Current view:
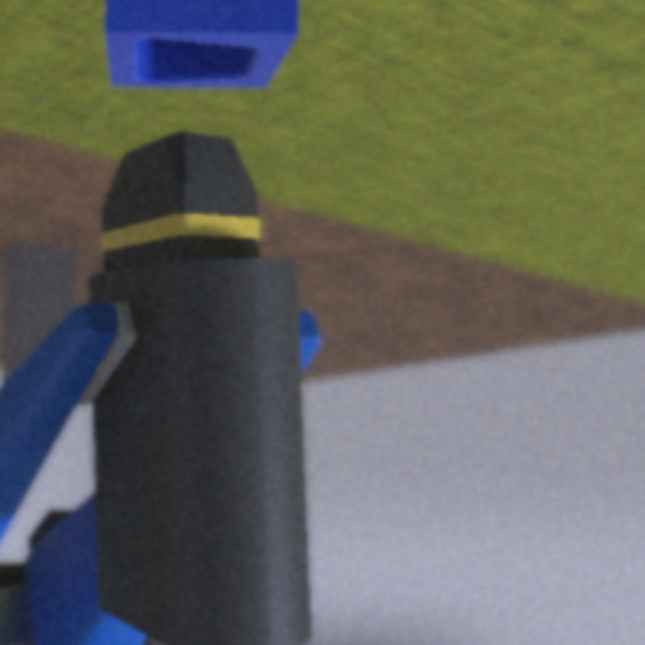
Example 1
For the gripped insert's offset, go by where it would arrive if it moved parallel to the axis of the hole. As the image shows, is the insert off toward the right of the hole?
No
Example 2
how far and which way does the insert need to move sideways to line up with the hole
1.5 mm right
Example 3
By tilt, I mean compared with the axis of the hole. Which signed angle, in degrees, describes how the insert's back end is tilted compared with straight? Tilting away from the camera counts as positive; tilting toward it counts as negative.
-2°
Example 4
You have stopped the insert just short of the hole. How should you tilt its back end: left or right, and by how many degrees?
Left, 3°
